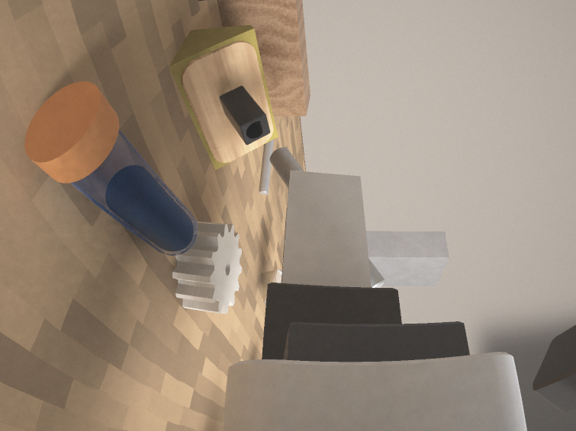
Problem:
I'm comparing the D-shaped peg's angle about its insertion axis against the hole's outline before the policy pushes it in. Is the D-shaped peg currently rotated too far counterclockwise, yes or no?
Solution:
No.
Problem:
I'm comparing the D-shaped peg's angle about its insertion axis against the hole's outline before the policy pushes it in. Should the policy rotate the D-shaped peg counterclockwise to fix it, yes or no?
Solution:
Yes.
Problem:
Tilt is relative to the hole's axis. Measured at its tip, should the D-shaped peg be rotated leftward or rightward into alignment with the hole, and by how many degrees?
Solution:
Leftward, 2°
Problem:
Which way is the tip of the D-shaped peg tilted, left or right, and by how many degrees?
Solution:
Right, 2 degrees
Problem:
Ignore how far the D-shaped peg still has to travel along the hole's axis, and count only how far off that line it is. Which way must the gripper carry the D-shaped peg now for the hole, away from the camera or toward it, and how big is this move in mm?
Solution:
Away from the camera, 6.6 mm.
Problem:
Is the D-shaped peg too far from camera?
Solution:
No
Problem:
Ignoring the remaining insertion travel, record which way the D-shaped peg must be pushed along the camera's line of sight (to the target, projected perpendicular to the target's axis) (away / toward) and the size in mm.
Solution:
Away, 6.6 mm
